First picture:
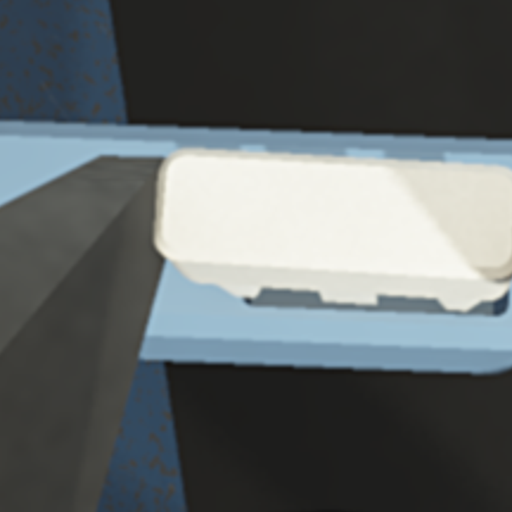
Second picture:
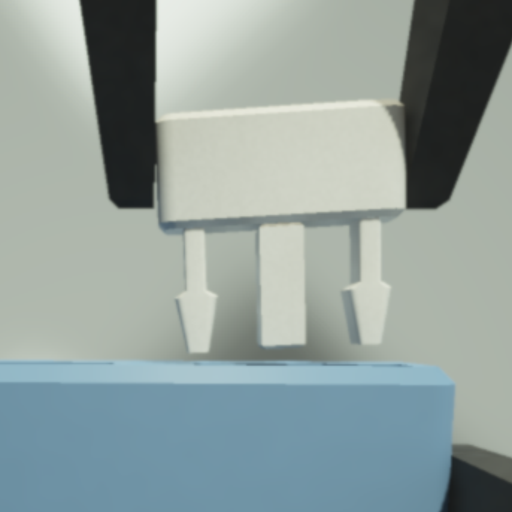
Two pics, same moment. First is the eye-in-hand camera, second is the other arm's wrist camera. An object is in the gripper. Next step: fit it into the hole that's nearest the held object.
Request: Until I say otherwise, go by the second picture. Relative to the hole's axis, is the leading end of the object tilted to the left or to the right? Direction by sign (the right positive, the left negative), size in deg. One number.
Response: 3
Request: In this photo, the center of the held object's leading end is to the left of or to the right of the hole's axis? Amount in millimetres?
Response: 2.9 mm left
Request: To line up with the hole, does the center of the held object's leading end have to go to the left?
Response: No
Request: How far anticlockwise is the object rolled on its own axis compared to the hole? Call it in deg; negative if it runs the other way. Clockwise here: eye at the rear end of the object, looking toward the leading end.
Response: -2
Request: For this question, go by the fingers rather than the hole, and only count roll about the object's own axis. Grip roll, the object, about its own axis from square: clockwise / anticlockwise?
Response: Clockwise
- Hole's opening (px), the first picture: (376, 275)
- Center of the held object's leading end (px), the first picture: (352, 269)
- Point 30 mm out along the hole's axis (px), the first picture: (384, 226)
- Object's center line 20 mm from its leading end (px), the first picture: (344, 237)
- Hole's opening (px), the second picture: (299, 364)
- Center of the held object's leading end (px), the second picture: (281, 347)
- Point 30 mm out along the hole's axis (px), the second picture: (307, 156)
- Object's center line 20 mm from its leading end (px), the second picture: (278, 210)
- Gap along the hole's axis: 2.5 mm
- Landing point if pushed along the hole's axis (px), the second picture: (280, 364)
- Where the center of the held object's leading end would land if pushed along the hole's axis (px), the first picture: (352, 273)
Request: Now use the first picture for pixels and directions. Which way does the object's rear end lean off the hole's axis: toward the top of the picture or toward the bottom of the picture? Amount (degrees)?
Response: 0 degrees
